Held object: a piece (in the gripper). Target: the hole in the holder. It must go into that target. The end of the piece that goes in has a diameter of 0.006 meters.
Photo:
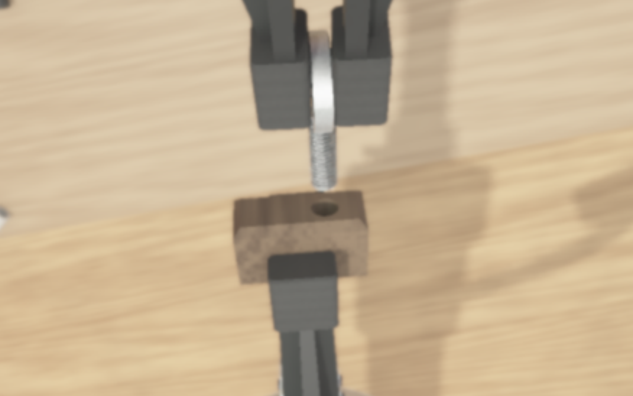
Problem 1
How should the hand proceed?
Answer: It's lined up and straight, so push it straight in.
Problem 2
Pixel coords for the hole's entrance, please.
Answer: (324, 207)
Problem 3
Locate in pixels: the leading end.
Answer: (324, 183)
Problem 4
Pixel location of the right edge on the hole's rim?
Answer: (338, 206)
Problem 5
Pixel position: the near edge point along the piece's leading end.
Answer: (324, 191)
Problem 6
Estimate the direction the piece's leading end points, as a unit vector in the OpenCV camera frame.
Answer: [0.06, 0.65, 0.76]
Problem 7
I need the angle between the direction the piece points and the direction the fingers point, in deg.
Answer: 12.7
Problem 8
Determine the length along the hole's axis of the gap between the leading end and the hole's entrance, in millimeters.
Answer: 7
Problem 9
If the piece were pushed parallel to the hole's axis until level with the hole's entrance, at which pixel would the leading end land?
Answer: (324, 207)
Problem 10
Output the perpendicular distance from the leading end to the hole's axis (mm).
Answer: 0
